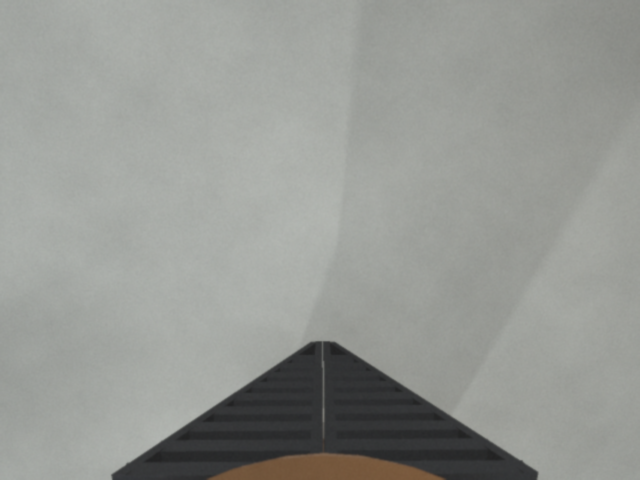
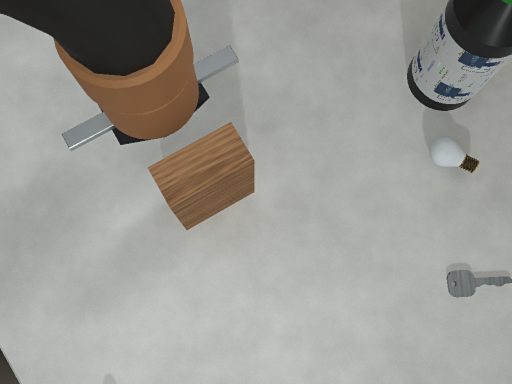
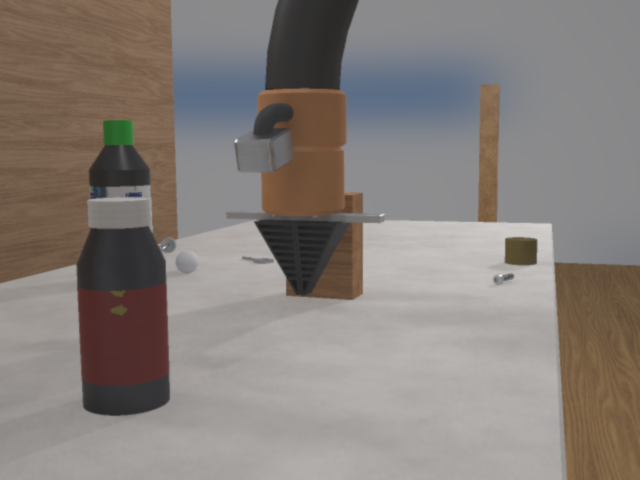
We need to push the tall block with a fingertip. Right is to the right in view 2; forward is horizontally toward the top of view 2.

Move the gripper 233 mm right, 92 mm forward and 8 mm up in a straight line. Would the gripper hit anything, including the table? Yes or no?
Yes
